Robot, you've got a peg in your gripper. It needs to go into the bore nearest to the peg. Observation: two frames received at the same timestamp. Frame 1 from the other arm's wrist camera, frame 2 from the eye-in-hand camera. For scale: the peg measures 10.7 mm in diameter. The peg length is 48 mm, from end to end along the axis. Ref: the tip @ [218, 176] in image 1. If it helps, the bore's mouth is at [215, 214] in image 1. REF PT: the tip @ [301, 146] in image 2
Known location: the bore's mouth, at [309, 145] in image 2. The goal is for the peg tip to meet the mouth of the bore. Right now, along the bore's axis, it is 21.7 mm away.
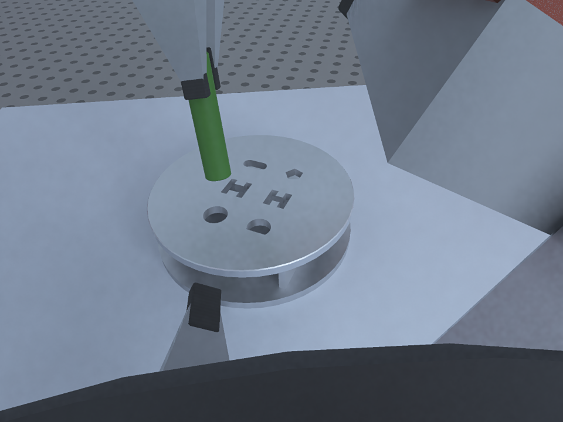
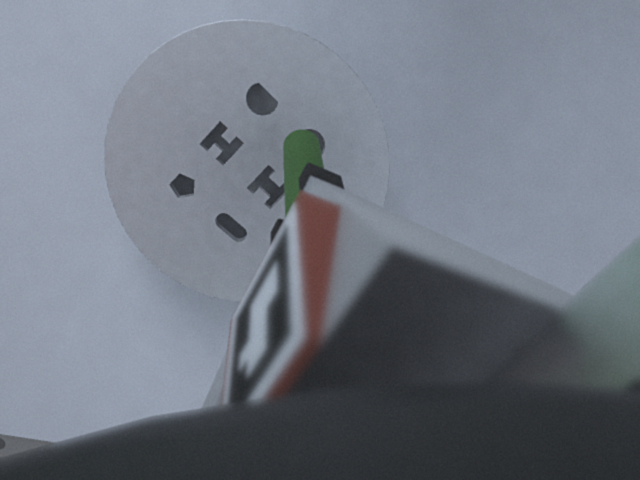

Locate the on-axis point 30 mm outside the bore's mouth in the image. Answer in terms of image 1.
[204, 159]
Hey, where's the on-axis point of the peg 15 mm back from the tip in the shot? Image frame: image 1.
[211, 141]
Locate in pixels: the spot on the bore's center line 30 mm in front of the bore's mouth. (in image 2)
[317, 156]
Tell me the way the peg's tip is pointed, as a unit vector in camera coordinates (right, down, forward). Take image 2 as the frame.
[-0.08, -0.59, 0.80]
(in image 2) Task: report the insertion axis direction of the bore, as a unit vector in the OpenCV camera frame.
[-0.10, -0.31, 0.95]
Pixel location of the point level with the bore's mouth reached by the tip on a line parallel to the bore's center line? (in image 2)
[297, 139]
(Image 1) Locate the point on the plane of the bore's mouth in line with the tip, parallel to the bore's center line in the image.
[225, 215]
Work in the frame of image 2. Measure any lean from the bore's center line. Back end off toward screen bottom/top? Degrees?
Toward screen bottom, 18°
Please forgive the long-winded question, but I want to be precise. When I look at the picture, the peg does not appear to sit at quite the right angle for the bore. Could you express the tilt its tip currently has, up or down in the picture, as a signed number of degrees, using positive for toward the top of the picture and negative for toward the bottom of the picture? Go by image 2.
+18°
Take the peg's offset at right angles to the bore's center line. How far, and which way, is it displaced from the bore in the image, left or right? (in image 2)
4 mm left
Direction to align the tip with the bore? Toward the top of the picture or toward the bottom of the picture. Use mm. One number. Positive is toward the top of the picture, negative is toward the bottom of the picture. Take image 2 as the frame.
-2
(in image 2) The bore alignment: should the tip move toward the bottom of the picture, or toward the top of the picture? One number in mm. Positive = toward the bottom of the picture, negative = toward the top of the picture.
2
